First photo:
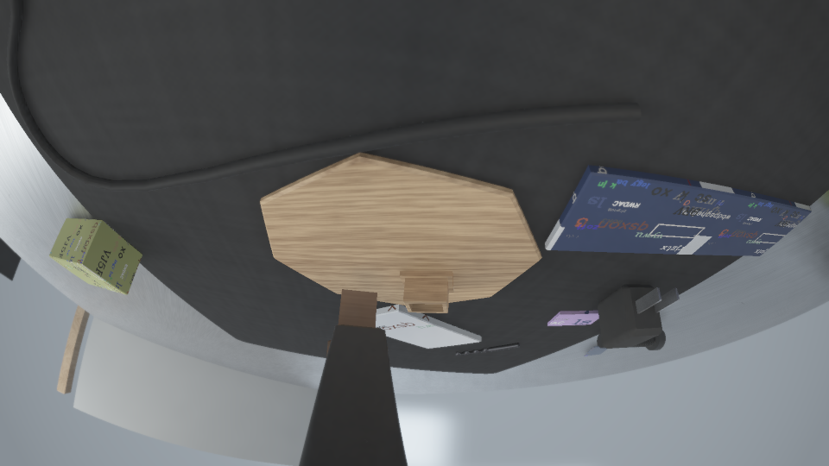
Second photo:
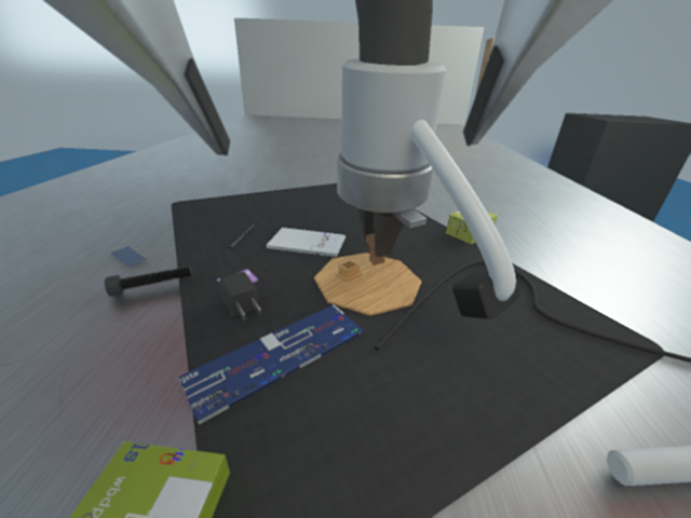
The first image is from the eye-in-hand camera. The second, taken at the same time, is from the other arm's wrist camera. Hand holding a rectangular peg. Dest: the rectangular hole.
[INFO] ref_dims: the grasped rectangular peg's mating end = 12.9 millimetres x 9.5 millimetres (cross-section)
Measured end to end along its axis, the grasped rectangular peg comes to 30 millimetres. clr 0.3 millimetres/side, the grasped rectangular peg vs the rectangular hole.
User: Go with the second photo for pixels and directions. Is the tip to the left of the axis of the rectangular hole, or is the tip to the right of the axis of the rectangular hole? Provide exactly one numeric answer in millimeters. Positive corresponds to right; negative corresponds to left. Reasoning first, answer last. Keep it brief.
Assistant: Tip at [376, 261], rectangular hole at [349, 264]
Gap along the axis ≈ 1.9 mm
Pushed straight in, it lands at [376, 263]
Its miss has a component of 27.3 px right
Scale that way ≈ 0.97 px/mm
Offset = 27.3 / 0.97 = 28.1 mm
So: 28.1
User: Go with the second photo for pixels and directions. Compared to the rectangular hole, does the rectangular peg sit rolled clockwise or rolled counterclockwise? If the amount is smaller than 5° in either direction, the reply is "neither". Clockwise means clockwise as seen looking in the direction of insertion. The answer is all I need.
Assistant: clockwise
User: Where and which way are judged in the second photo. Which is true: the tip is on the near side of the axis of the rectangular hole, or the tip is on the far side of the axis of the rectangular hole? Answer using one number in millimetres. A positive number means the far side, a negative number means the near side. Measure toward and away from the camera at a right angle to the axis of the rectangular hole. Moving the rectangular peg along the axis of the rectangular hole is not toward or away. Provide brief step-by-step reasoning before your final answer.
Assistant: The second photo: tip at [376, 261], rectangular hole at [349, 264]
The first photo: tip at [359, 296], rectangular hole at [426, 308]
Let g be the gap along the axis, d the offset away from the second photo's camera, and s the offset to the right in the second photo
s ≈ 28.1 mm
In the second photo it looks 4.4 mm out along the axis: 0.86 g + 0.52 d - 0.03 s = 4.4
In the first photo it looks -25.4 mm across the axis (right is positive): -0.67 d - 0.74 s = -25.4
Solving: g = 1.9 mm, d = 6.9 mm
So: 6.9
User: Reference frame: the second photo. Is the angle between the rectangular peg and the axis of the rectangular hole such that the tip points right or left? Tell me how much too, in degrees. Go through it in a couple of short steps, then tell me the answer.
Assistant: Tip at [376, 261]
10 mm back along its center line: [377, 253]
If it were straight, that would be at [377, 253]
The difference has a component of 0.0 px left
At about 0.99 px/mm, that's 0.0 / 0.99 = 0.0 mm
Its rear end leans asin(0.0 / 10) = 0° that way
So: 0°
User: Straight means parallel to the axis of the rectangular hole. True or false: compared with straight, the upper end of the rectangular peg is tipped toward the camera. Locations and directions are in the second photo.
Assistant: True
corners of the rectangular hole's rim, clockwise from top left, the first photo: [408, 303], [442, 304], [443, 312], [411, 311]
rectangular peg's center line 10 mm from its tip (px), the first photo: [357, 321]
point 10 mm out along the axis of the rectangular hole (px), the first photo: [425, 331]
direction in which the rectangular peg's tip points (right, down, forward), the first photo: [0.00, -0.81, 0.58]
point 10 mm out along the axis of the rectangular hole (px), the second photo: [349, 256]
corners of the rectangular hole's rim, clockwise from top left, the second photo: [340, 265], [350, 260], [357, 264], [347, 269]
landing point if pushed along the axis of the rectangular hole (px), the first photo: [359, 291]
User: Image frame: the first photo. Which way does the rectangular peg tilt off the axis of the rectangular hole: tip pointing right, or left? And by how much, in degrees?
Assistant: left, 4°
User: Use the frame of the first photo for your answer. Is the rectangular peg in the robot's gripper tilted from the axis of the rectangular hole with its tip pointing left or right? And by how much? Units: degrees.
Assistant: left, 4°
